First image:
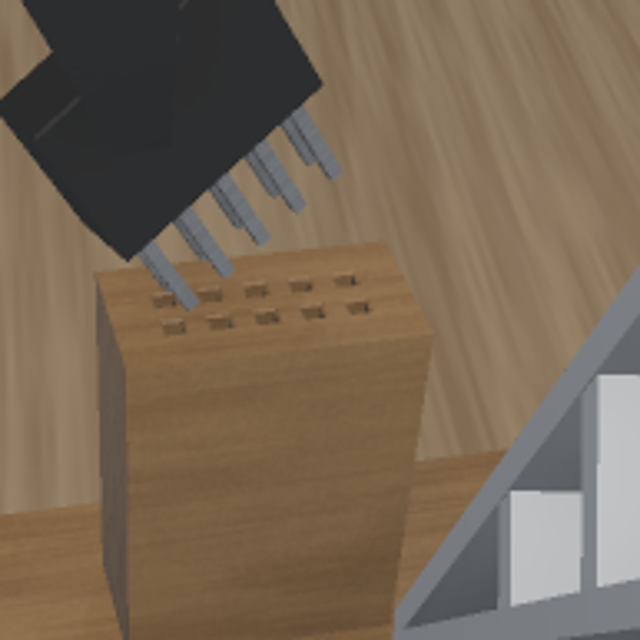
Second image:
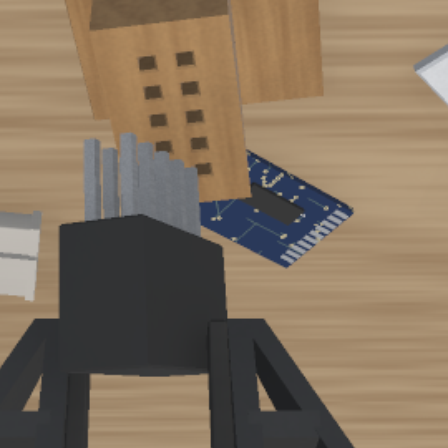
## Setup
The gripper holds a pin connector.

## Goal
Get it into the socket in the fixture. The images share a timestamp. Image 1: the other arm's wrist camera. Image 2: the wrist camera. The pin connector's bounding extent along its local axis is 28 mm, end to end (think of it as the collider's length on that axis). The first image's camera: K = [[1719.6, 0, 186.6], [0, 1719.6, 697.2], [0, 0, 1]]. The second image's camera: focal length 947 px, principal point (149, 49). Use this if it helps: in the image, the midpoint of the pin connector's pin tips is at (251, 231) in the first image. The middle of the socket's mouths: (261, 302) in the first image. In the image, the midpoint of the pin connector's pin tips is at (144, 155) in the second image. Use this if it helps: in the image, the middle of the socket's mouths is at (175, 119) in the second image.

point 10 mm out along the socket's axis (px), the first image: (266, 221)
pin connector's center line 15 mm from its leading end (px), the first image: (180, 126)
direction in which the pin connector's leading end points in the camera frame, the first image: [0.51, 0.52, 0.69]
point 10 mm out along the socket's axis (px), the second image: (176, 170)
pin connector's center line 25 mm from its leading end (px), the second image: (150, 350)
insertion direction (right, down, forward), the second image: [0.01, -0.60, 0.80]
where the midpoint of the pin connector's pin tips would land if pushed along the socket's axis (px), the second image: (144, 124)
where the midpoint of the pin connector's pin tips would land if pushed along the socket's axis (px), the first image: (249, 279)

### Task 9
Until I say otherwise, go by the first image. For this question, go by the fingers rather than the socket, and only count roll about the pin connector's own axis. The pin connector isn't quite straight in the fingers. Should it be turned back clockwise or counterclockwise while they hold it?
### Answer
It should be turned back clockwise, 25 degrees.

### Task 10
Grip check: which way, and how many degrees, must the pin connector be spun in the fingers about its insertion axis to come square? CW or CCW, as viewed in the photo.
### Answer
CW 25°

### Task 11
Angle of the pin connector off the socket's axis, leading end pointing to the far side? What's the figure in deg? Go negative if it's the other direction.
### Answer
+7

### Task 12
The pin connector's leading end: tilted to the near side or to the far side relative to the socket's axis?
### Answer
far side

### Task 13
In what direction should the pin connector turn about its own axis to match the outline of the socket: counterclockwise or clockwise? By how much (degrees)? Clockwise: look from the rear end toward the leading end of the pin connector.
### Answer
clockwise, 16°

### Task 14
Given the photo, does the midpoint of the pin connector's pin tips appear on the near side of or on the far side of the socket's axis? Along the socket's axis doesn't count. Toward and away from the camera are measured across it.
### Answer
far side

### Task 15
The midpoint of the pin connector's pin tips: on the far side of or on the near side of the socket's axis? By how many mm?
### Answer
far side, 4.1 mm

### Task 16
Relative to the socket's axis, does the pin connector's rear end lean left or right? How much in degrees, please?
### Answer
left, 31°

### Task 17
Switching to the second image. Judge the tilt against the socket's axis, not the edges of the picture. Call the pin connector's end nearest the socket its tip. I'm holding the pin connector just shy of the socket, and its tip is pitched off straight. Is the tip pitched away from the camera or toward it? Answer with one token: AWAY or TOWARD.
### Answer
TOWARD

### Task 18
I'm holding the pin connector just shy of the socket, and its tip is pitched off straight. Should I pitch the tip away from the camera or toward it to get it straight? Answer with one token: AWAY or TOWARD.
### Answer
AWAY

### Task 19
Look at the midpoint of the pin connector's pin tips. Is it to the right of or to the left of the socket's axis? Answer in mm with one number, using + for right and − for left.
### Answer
-4.3

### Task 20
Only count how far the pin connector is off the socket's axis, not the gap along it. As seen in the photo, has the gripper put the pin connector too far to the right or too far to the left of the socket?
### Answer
It has put it too far to the left.
